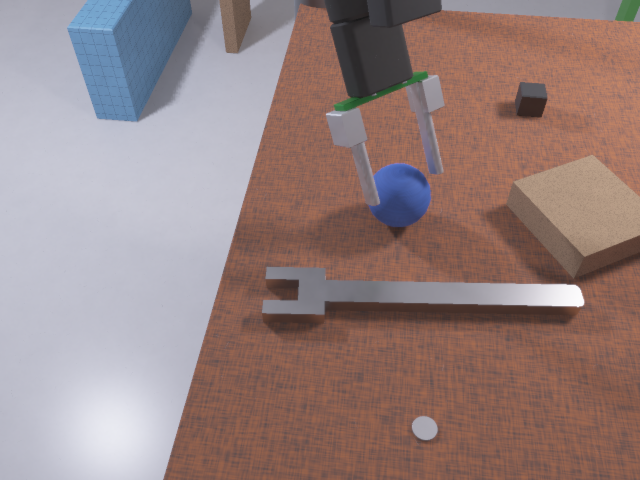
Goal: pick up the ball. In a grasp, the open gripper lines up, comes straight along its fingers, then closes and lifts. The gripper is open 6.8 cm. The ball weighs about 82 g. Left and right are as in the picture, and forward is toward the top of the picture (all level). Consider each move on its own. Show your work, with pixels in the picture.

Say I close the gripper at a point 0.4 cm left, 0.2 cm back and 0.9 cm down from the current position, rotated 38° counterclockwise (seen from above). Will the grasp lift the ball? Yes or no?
Open fingertips: (391, 220) and (408, 173)
Their height above the table: 5.1 cm
Way in: a finger hits the ball at (398, 164).
Answer: No

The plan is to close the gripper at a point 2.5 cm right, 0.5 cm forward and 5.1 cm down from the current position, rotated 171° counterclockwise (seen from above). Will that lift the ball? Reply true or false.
Open fingertips: (395, 230) and (452, 210)
Their height above the table: 0.9 cm
Way in: a finger hits the ball at (396, 219).
Answer: false

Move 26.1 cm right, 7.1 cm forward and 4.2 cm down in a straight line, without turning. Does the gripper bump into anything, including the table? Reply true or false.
Path of the gripper's tip: (405, 187) to (637, 170)
Height above the table: 6.0 cm to 1.9 cm
After 3.3 cm, a finger hits the ball at (402, 197).
Answer: true
